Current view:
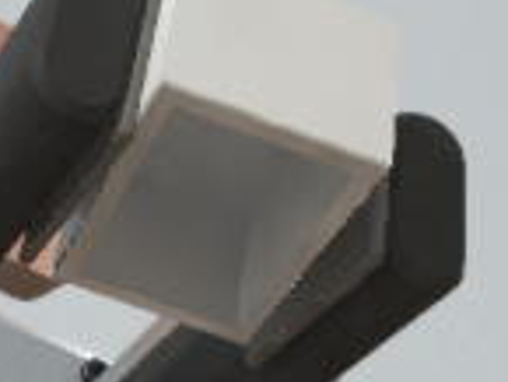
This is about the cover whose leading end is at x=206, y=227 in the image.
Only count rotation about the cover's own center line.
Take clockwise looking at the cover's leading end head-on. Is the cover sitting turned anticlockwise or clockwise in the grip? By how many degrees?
8° anticlockwise
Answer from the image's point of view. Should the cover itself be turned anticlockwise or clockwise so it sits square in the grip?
clockwise
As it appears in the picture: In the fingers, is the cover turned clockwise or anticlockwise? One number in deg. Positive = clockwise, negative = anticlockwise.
-8
